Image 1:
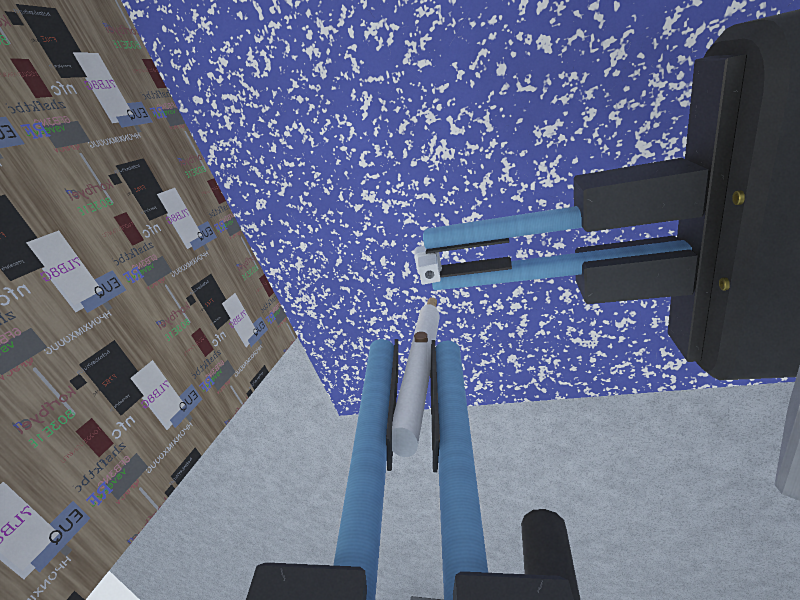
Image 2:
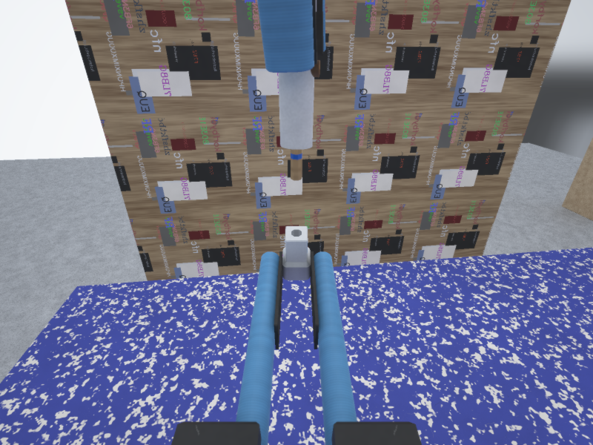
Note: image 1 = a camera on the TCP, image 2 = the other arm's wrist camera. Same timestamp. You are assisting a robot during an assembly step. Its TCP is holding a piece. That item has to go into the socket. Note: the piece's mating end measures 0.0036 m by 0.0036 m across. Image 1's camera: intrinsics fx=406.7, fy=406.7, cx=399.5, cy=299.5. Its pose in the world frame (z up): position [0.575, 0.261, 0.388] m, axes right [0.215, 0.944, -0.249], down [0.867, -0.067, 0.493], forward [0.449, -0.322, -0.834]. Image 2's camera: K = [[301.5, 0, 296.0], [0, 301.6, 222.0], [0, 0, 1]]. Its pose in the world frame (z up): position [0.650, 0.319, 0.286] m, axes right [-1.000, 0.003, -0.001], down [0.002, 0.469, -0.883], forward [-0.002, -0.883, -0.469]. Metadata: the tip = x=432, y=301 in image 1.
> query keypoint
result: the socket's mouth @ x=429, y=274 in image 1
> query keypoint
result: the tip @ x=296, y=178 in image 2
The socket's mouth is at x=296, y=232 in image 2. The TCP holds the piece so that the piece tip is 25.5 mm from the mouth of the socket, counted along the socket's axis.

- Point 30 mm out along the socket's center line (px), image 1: x=433, y=306
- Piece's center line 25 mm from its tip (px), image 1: x=425, y=337
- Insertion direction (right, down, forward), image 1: [0.02, -0.46, 0.89]
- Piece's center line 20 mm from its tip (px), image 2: x=296, y=117
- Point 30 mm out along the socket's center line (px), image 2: x=296, y=167
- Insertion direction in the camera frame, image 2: [0.00, 0.75, 0.66]
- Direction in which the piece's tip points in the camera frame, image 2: [0.00, 0.84, 0.54]
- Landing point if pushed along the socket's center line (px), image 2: x=296, y=232
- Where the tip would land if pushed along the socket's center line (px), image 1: x=429, y=274
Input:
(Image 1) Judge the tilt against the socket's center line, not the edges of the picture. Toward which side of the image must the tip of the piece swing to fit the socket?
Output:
Left
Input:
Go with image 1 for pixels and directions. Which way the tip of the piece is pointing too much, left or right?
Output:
It points too much to the right.
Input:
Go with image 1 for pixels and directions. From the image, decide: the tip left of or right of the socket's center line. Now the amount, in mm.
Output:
0.0 mm
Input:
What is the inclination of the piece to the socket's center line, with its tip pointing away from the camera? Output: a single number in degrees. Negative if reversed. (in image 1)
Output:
-0.7
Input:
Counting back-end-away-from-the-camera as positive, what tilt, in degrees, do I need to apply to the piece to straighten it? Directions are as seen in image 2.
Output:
-9.0 degrees
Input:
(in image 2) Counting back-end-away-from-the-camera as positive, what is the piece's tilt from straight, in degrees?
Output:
9.0 degrees
